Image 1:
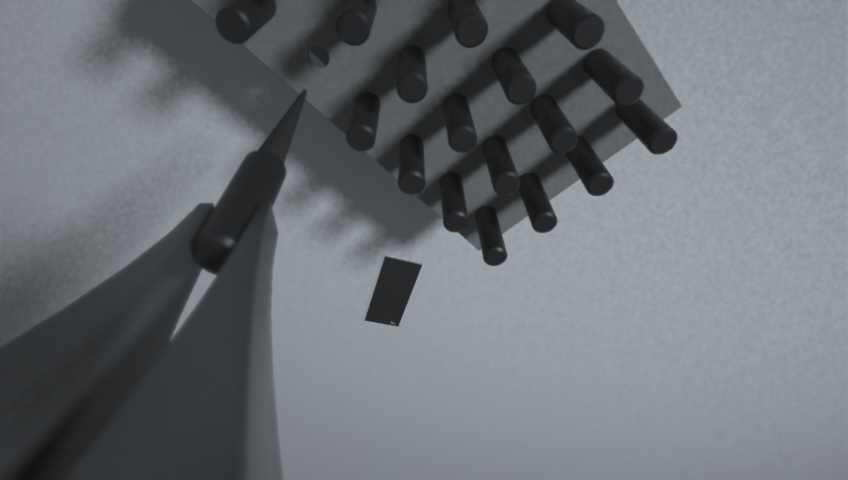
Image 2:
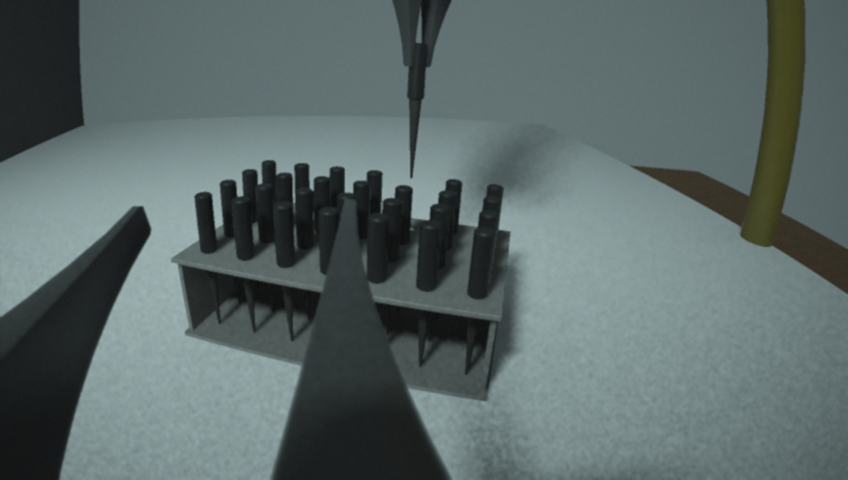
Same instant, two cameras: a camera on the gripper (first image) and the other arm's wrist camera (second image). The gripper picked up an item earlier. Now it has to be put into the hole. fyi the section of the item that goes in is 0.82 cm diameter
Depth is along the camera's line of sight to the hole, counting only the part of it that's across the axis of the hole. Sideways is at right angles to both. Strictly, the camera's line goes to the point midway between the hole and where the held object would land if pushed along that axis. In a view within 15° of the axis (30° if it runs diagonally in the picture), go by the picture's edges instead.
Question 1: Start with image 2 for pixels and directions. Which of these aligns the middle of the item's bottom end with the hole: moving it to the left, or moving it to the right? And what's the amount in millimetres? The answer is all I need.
1.6 mm right
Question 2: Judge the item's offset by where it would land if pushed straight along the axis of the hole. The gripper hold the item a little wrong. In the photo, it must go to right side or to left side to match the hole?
Right side
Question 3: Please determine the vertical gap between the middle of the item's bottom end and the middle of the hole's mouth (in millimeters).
34.5
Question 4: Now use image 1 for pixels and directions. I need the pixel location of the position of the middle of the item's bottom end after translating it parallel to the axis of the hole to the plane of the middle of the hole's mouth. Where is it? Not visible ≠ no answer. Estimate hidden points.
[320, 62]
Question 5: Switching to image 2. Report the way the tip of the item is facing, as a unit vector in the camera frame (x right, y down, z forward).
[-0.06, 0.93, 0.37]
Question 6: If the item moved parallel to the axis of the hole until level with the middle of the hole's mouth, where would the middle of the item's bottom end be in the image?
[408, 226]
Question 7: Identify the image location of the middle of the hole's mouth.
[410, 227]
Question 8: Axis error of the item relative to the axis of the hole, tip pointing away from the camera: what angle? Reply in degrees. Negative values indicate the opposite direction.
-1.6
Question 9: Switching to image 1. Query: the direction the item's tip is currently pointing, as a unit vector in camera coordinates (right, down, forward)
[-0.01, -0.63, 0.78]
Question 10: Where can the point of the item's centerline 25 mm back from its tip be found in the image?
[289, 121]
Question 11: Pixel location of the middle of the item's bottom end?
[304, 91]
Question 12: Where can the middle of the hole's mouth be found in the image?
[318, 57]
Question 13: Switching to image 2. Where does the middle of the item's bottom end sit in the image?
[411, 178]
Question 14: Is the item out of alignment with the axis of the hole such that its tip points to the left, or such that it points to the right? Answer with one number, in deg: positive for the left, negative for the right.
-0.4
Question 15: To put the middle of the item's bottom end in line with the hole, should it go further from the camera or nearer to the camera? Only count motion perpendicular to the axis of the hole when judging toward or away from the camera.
Nearer
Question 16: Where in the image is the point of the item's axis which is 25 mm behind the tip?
[413, 141]
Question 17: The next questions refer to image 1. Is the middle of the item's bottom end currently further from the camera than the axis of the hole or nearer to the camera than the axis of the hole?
Further
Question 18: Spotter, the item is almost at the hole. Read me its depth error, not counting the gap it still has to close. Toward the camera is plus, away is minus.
-1.5 mm
